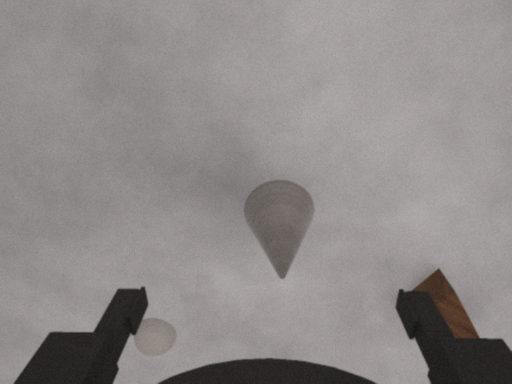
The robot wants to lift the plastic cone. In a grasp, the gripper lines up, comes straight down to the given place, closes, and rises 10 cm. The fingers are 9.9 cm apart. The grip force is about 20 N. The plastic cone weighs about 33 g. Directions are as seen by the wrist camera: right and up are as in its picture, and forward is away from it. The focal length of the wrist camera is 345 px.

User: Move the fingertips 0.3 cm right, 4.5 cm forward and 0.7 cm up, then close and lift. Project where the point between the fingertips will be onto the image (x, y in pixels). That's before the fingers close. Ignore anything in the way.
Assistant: (271, 258)

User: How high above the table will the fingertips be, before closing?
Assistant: 4.6 cm

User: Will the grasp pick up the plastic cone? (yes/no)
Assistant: yes

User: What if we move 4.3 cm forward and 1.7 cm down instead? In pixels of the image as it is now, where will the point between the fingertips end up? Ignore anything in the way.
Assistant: (265, 305)

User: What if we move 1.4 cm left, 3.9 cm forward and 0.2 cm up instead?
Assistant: (240, 268)

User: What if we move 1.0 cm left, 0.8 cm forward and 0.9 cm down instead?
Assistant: (246, 312)

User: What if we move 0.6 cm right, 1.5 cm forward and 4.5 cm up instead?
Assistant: (282, 183)

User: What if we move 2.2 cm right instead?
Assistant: (326, 296)

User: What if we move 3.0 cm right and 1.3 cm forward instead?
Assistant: (337, 287)
